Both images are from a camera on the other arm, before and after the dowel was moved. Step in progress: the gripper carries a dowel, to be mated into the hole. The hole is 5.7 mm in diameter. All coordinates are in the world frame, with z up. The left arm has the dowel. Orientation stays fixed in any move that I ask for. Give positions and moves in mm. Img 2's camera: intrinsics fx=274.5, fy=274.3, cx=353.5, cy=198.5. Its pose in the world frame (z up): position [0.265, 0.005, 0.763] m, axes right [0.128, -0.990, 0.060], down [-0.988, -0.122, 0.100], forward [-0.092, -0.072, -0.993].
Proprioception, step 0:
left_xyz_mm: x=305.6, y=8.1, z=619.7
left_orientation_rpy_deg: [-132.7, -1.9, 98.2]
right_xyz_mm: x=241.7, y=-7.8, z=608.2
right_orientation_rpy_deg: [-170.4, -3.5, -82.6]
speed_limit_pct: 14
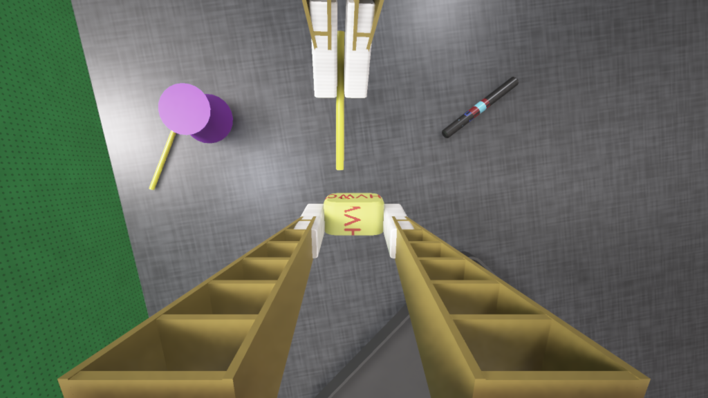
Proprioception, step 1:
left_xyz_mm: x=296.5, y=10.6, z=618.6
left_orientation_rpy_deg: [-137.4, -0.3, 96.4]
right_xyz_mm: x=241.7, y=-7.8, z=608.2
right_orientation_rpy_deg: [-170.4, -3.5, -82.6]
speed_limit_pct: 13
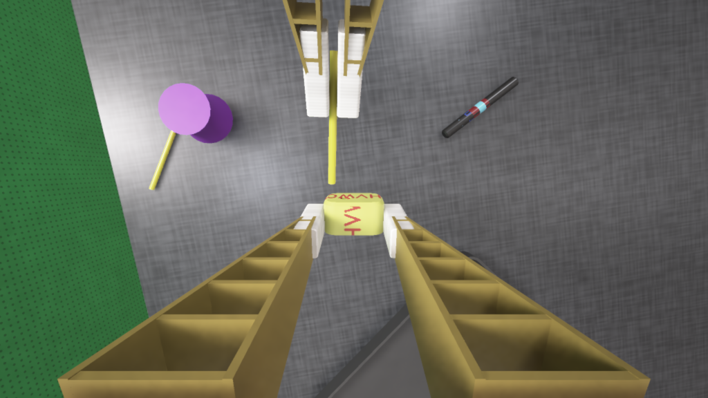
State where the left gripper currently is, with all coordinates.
x=296.5, y=10.6, z=618.6
